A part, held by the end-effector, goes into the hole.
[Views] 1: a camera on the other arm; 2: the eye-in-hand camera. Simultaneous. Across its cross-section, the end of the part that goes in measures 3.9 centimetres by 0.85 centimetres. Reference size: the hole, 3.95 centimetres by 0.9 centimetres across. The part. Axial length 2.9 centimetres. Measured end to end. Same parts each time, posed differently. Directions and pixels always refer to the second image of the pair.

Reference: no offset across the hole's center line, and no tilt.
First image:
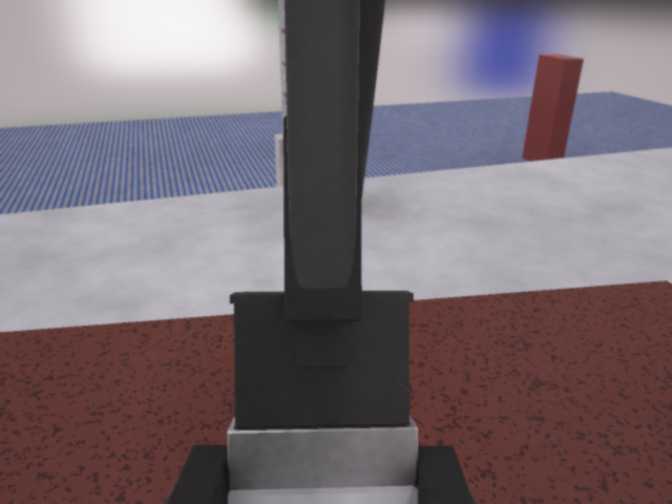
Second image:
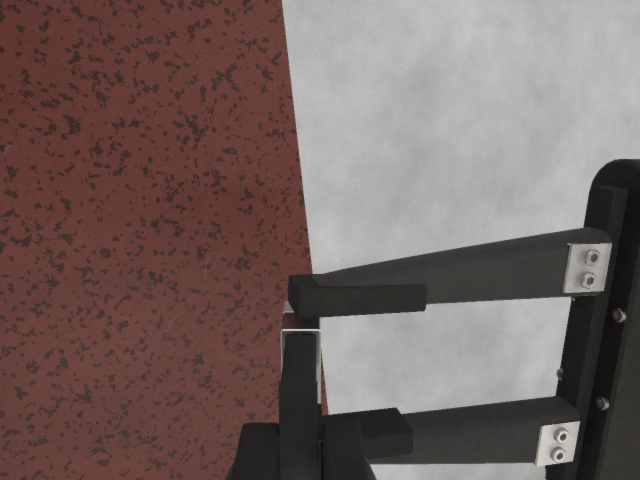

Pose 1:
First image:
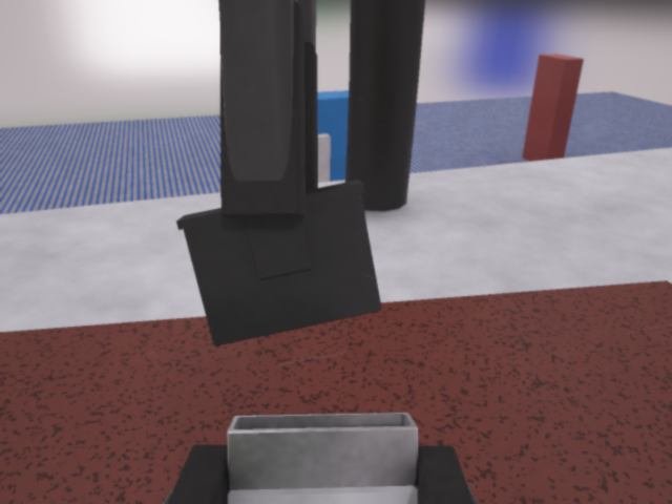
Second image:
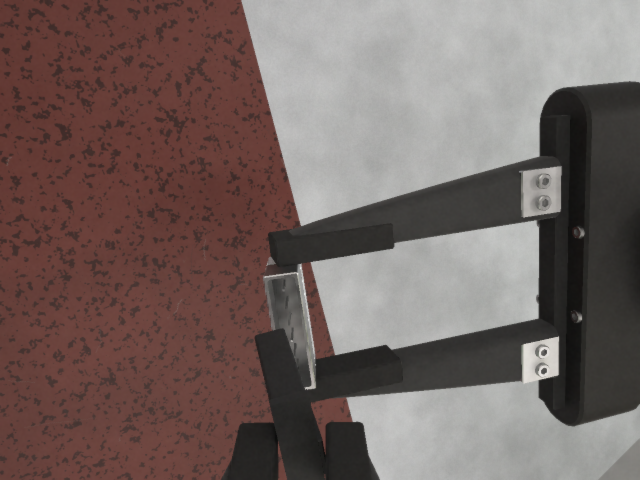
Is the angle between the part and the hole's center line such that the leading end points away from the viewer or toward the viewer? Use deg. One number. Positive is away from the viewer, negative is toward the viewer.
-8
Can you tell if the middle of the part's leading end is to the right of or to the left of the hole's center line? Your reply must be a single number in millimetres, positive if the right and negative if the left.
-1.2
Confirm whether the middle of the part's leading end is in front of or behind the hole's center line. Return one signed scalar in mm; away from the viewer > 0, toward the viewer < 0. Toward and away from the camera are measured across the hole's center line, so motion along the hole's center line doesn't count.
+6.0
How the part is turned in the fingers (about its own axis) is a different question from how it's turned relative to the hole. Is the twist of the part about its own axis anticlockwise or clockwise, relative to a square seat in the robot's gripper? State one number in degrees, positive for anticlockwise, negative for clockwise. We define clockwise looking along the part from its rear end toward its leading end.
+8
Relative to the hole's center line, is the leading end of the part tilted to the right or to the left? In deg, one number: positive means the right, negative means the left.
-15
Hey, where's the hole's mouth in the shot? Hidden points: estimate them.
(290, 334)
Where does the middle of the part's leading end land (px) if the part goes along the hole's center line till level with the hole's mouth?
(284, 350)
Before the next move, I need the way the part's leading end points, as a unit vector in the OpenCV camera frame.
[-0.25, -0.39, 0.89]
